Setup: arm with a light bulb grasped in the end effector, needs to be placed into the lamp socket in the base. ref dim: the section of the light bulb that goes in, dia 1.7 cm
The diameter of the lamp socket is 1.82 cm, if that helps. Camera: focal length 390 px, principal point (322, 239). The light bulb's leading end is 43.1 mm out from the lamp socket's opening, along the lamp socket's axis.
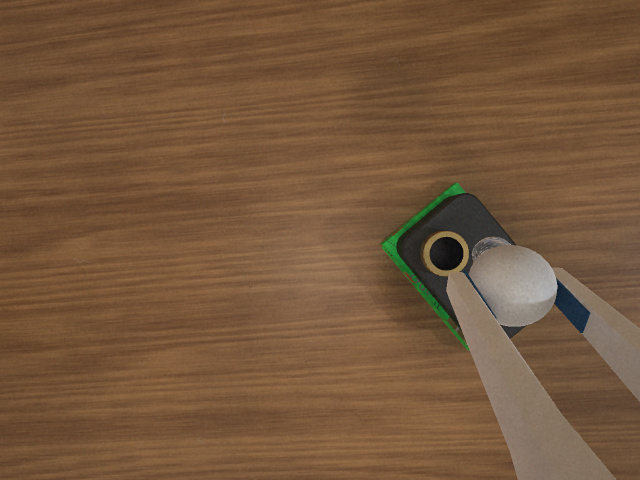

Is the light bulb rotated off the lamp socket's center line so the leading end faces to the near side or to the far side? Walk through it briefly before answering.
Leading end at (492, 254)
30 mm back along its center line: (507, 280)
If it were straight, that would be at (528, 260)
The difference has a component of 15.0 px to the near side
At about 2.87 px/mm, that's 15.0 / 2.87 = 5.2 mm
Its tail end leans asin(5.2 / 30) = 10° that way, so its leading end points to the far side
=> far side

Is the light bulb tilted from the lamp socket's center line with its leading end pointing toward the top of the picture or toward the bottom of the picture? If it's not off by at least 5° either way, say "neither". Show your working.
Leading end at (492, 254)
30 mm back along its center line: (507, 280)
If it were straight, that would be at (528, 260)
The difference has a component of 23.4 px toward the bottom of the picture
At about 2.86 px/mm, that's 23.4 / 2.86 = 8.2 mm
Its tail end leans asin(8.2 / 30) = 16° that way, so its leading end points toward the top of the picture
=> up

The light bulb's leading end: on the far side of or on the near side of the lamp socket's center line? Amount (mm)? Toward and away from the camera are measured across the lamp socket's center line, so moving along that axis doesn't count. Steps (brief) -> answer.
Leading end at (492, 254), lamp socket at (446, 253)
Gap along the axis ≈ 43.1 mm
Pushed straight in, it lands at (457, 249)
Its miss has a component of 10.2 px to the far side
Scale that way ≈ 1.88 px/mm
Offset = 10.2 / 1.88 = 5.4 mm
=> far side, 5.4 mm
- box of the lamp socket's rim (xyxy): [429, 236, 463, 270]
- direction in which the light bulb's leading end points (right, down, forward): [0.23, -0.26, 0.94]
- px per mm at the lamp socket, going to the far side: 1.9
